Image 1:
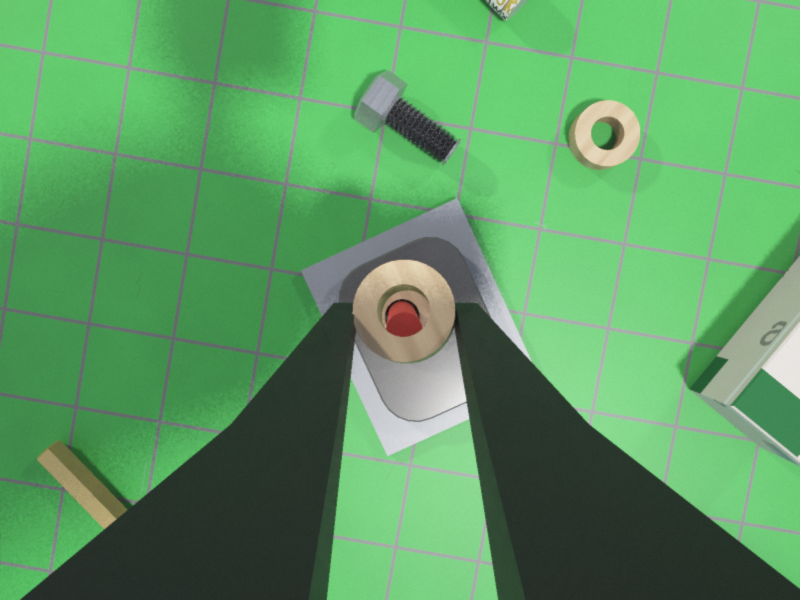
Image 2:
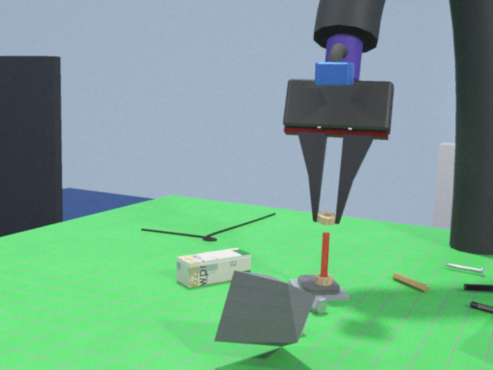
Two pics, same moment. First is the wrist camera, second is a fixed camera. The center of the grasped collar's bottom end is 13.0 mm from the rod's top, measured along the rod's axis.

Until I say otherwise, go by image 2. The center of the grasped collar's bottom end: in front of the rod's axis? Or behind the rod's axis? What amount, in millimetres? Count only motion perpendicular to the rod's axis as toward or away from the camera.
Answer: 4 mm in front

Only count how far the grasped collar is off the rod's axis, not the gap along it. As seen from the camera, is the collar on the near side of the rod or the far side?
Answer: near

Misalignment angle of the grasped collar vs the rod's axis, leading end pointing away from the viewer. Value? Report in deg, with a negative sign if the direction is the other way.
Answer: 11

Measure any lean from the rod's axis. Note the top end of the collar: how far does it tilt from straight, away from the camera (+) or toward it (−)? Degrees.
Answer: -11°

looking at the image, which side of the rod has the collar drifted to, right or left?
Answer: left

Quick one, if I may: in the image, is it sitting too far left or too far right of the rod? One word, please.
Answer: left

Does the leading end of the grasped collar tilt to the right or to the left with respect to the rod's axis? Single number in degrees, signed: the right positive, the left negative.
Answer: -4
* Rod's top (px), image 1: [404, 330]
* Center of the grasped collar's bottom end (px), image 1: [406, 315]
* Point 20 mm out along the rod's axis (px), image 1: [405, 339]
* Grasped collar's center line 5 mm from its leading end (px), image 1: [404, 312]
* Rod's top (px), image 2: [326, 232]
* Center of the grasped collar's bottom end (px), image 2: [325, 221]
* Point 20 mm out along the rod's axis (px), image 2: [327, 214]
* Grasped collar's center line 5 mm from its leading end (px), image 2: [326, 217]
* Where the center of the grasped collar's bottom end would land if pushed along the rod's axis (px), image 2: [325, 233]
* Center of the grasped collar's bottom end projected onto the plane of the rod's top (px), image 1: [405, 311]
